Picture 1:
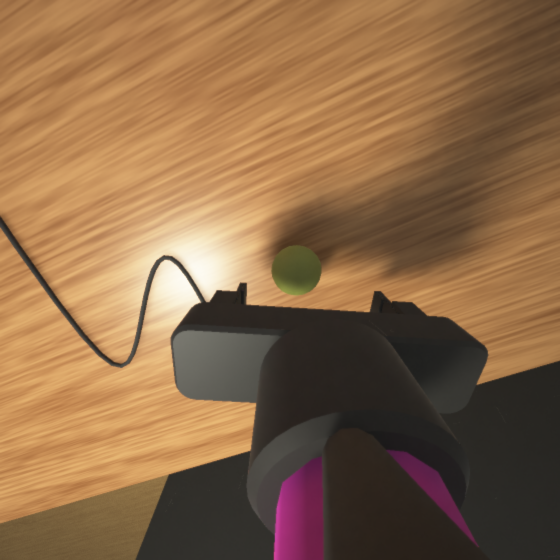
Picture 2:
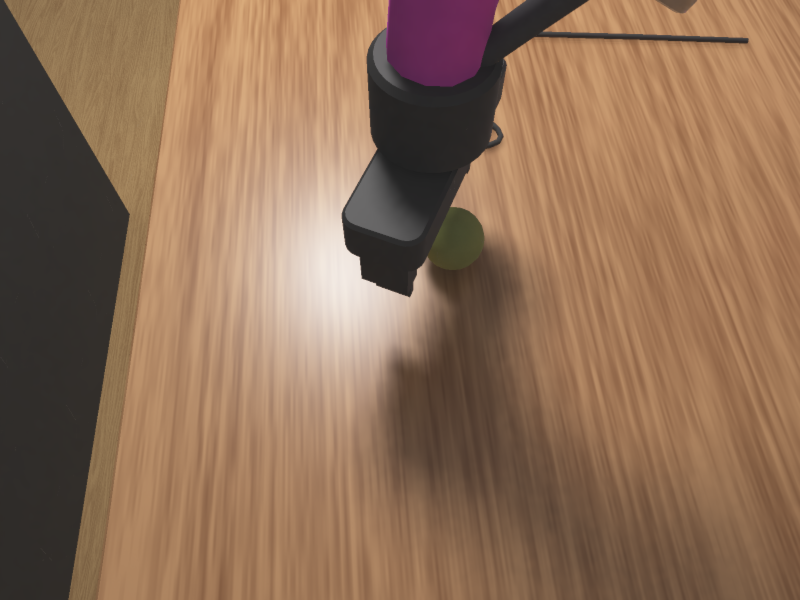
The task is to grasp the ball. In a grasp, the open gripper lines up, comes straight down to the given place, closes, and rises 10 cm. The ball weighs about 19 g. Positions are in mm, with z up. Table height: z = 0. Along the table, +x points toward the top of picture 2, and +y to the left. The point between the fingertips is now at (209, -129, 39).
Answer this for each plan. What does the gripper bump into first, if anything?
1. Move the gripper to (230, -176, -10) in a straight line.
The table
